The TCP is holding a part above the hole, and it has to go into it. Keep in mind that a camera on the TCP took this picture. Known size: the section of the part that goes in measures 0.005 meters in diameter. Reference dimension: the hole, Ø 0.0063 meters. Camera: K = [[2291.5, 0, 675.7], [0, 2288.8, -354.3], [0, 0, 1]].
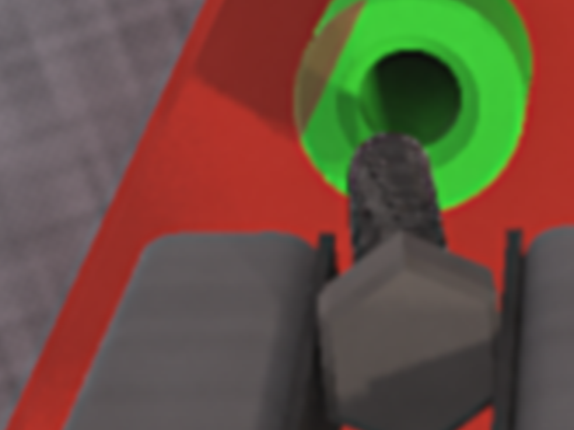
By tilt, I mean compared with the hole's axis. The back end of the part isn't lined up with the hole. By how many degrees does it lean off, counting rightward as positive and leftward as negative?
+5.9°
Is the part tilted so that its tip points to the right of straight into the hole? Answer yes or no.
no
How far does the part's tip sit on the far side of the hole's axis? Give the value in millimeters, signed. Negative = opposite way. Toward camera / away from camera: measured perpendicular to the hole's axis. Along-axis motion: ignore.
+3.1
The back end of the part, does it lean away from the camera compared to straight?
No
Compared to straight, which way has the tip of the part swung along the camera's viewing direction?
Away from the camera
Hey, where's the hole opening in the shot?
[408, 104]
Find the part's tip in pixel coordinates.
[389, 172]
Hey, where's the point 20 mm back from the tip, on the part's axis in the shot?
[401, 264]
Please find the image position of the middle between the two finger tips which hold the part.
[427, 304]
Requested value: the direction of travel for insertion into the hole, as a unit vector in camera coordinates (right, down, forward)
[-0.01, -0.12, 0.99]
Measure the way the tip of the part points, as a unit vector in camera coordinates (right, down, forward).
[-0.15, 0.00, 0.99]
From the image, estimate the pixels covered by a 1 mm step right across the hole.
16.7
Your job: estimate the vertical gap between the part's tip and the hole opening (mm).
3.3
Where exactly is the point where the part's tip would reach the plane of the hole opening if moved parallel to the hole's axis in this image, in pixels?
[395, 153]
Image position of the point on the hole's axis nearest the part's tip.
[402, 122]
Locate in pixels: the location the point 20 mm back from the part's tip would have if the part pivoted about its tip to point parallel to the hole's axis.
[341, 310]
